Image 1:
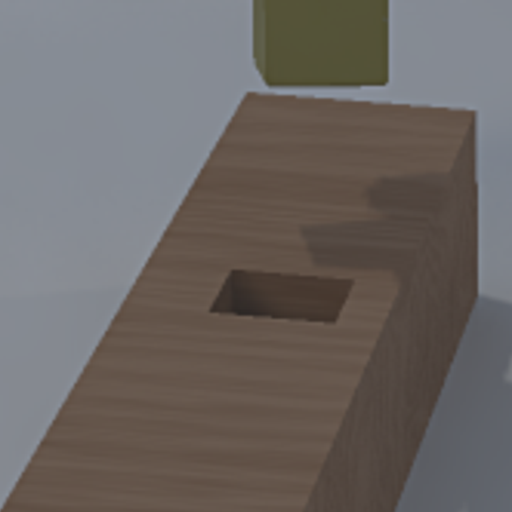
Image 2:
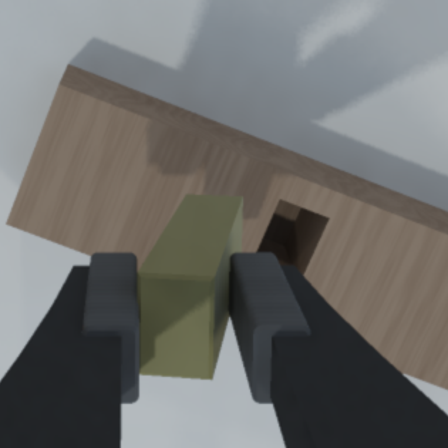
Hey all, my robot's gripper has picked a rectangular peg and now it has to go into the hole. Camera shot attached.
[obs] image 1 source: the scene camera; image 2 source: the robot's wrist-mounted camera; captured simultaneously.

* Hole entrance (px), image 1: [282, 296]
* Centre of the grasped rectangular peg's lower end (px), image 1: [320, 77]
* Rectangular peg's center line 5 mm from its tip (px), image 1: [320, 31]
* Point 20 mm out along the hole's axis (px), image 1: [272, 127]
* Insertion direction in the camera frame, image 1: [-0.03, 0.80, 0.60]
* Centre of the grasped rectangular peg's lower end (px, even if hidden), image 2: [213, 233]
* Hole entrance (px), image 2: [290, 241]
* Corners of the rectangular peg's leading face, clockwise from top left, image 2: [189, 196], [240, 198], [238, 269], [188, 267]
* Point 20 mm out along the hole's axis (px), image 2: [306, 278]
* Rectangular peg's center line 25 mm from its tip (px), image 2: [197, 272]
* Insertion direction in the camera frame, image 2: [0.01, -0.24, 0.97]
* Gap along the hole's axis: 18.2 mm
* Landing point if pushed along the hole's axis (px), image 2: [207, 203]
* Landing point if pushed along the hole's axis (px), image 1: [327, 226]
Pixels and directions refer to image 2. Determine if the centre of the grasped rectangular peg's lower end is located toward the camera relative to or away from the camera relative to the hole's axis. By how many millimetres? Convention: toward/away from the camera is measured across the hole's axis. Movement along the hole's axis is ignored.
Toward, 12.1 mm
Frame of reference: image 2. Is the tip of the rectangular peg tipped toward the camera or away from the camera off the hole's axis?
Away
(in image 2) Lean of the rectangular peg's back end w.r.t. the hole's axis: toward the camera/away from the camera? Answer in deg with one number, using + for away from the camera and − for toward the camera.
-6.9
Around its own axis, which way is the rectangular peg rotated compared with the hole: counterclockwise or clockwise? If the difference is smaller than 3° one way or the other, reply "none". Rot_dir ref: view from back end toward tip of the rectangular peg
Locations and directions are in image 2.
Counterclockwise
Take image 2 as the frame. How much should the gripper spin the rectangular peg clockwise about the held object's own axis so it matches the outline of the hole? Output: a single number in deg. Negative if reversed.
21.4
